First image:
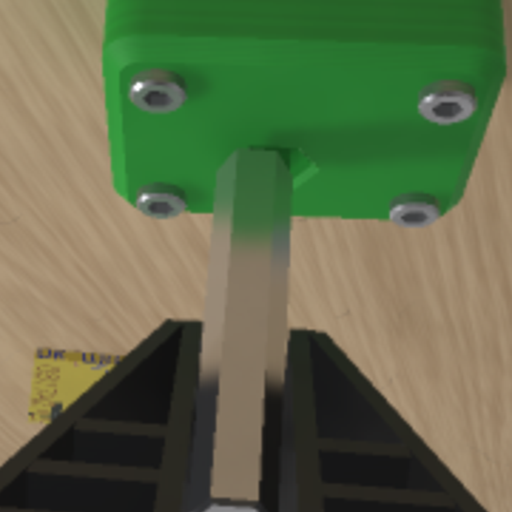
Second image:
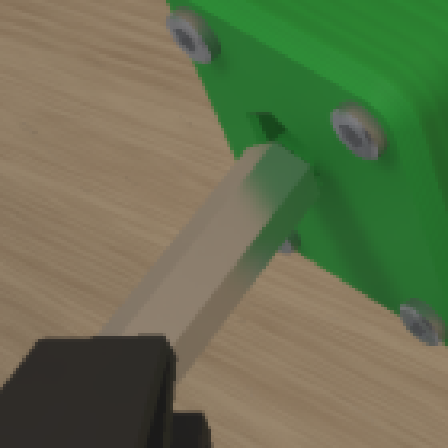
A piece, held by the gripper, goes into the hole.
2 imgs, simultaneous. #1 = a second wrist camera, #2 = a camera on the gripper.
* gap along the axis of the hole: 0.0026 m
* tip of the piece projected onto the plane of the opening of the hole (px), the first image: (255, 148)
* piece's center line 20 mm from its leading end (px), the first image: (245, 320)
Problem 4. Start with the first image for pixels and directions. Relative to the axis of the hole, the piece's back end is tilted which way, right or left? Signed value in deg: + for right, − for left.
-2
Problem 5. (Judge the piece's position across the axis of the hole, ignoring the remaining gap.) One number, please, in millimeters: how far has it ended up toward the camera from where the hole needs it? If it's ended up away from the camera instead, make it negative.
+3.9 mm
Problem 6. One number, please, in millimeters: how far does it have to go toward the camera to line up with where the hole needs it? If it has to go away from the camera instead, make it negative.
-3.9 mm
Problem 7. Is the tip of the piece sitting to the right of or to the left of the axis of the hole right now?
left
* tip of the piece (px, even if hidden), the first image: (255, 170)
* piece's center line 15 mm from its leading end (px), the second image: (198, 281)
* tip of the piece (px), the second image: (286, 167)
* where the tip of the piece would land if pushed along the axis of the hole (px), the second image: (306, 151)
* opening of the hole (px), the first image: (272, 168)
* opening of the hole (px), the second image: (283, 148)
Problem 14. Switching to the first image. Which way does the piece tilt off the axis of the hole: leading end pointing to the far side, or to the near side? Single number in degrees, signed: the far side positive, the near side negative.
16
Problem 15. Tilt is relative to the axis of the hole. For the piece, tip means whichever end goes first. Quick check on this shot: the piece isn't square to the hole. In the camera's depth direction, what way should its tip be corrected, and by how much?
Toward the camera, 16°
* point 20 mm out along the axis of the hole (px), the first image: (269, 343)
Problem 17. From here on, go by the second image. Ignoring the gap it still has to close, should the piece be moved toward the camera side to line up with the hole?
No
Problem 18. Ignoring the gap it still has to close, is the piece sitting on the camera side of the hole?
Yes
